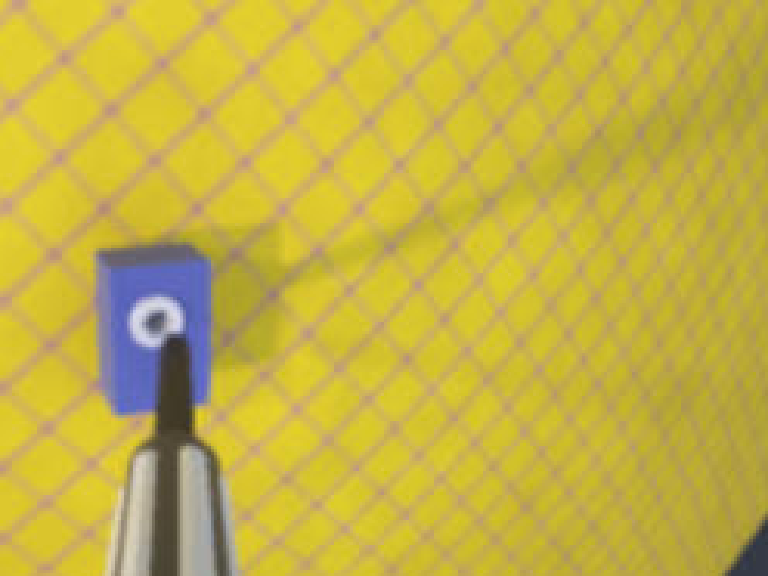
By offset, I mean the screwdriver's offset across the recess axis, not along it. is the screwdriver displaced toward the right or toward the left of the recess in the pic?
toward the right
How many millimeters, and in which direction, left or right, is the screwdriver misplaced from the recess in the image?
2.0 mm, right
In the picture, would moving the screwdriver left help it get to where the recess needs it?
Yes
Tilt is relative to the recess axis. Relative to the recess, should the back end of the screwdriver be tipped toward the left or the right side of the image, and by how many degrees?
Toward the right side, 18 degrees
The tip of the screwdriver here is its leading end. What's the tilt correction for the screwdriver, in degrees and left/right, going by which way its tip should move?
18° left
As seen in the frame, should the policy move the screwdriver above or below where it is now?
Above
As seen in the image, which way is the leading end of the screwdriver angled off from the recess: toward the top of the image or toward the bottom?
bottom
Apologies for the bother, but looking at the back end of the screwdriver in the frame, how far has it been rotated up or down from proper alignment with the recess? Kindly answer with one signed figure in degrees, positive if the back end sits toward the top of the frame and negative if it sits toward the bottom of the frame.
+5°
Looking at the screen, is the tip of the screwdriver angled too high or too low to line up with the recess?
Too low
